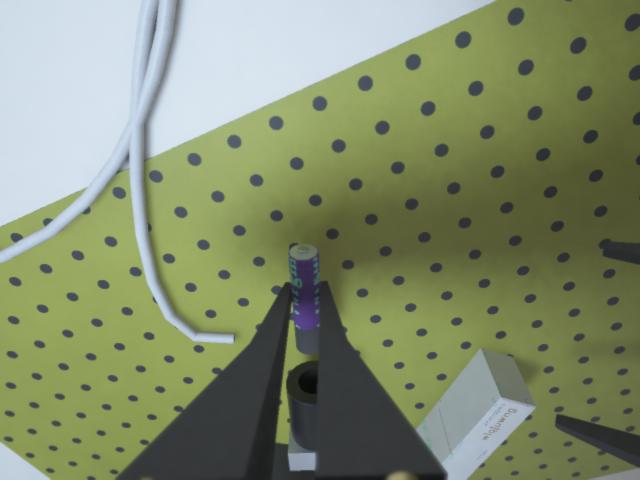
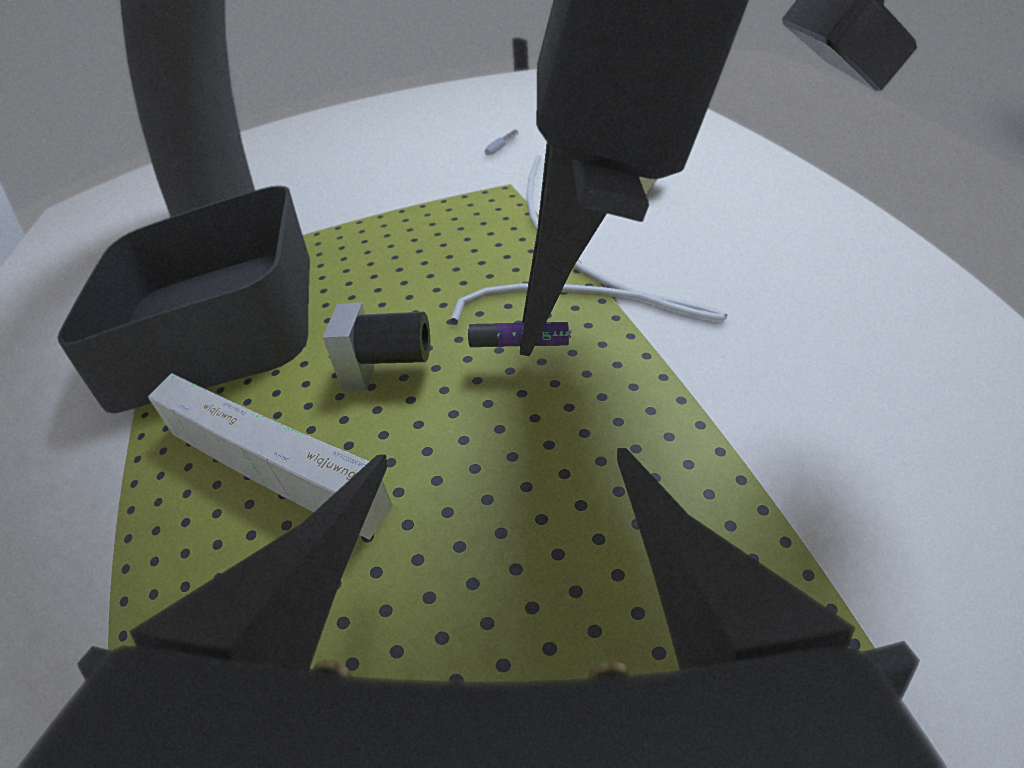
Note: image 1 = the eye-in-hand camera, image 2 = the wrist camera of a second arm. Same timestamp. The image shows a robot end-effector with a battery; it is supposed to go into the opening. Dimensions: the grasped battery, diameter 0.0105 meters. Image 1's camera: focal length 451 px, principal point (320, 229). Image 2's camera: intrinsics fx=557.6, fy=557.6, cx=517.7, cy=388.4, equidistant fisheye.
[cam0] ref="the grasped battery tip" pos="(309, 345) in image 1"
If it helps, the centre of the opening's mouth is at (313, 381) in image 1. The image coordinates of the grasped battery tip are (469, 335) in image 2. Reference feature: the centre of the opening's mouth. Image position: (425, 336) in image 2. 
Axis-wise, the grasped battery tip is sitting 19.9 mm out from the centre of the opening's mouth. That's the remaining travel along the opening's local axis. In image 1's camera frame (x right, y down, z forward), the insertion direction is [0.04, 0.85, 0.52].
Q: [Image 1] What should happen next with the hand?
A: It's lined up and straight, so push it straight in.
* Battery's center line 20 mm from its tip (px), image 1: (307, 305)
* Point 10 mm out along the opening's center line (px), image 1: (312, 364)
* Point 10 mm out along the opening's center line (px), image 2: (447, 336)
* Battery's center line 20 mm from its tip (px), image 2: (514, 334)
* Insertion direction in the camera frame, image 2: [-1.00, 0.02, 0.06]
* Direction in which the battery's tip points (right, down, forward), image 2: [-1.00, 0.01, 0.06]
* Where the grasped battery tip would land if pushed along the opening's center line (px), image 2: (425, 337)
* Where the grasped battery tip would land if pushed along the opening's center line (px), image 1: (312, 380)

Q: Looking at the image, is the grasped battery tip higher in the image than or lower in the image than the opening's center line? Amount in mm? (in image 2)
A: 0.1 mm lower
